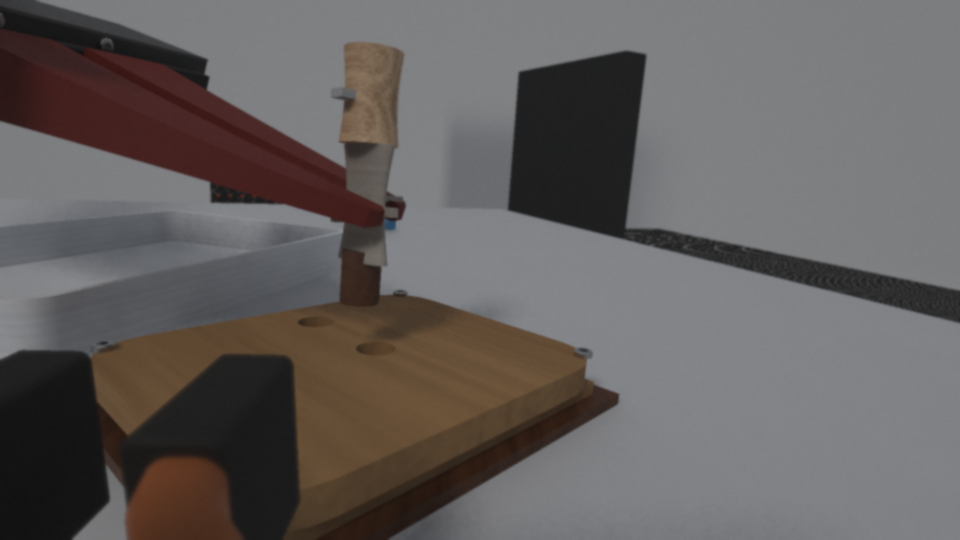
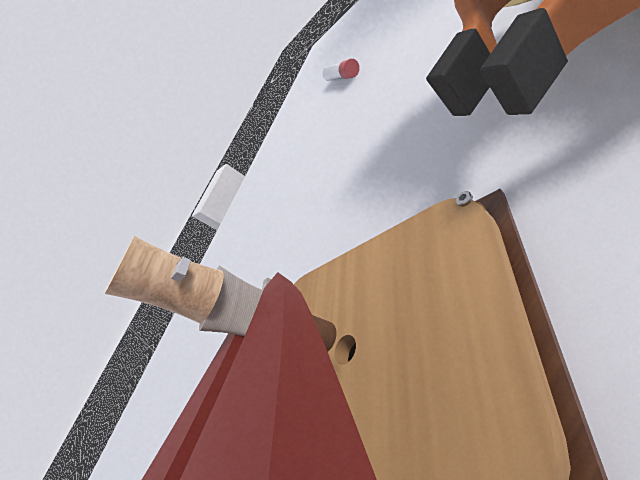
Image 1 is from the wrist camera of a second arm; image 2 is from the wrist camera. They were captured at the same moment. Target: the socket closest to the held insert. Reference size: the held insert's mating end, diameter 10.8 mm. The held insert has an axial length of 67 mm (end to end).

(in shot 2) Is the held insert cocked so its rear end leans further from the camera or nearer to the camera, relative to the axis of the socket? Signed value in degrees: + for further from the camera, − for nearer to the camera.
+3
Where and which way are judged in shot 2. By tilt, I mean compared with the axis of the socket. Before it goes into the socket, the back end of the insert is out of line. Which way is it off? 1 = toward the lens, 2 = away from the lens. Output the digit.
2
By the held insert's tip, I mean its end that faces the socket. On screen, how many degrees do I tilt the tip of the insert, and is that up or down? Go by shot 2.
4°, down
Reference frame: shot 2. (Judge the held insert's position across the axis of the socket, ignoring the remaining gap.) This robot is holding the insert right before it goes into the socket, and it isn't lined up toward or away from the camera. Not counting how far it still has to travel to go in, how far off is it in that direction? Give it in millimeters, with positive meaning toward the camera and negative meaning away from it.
+5.1 mm
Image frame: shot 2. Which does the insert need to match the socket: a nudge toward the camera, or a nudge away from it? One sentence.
It needs a nudge away from the camera.
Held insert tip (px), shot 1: (359,302)
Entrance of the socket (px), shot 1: (375,348)
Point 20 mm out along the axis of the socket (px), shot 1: (378,280)
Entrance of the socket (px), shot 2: (345,349)
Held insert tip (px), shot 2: (326,337)
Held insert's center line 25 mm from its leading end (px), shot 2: (264,315)
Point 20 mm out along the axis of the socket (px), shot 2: (304,331)
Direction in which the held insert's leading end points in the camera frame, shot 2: [0.79, 0.41, 0.46]
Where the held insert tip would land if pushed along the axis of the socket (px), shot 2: (354,350)
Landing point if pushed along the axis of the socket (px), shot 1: (358,350)
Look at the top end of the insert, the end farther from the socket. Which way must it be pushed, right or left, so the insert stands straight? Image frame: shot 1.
Left
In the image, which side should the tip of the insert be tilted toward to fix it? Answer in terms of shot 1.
Right
